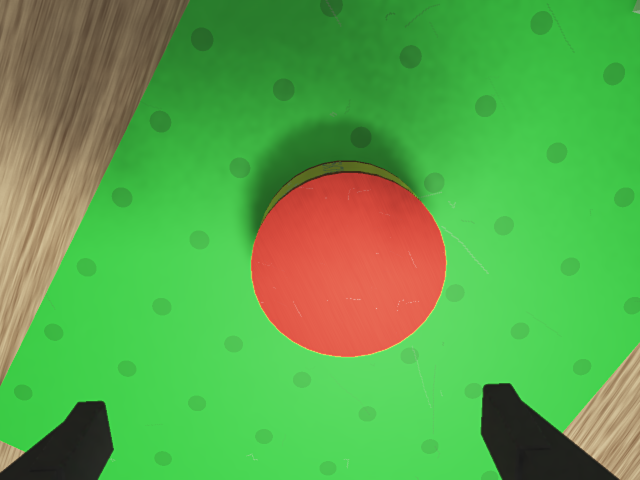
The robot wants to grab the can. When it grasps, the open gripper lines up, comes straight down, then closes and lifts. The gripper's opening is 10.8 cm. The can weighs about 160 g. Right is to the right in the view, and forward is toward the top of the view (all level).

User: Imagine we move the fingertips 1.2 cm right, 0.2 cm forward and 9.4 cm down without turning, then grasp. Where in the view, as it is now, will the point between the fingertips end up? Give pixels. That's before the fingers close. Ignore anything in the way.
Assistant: [328, 288]

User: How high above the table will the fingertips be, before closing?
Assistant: 2.6 cm

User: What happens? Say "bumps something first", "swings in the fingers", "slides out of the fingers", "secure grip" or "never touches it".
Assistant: secure grip
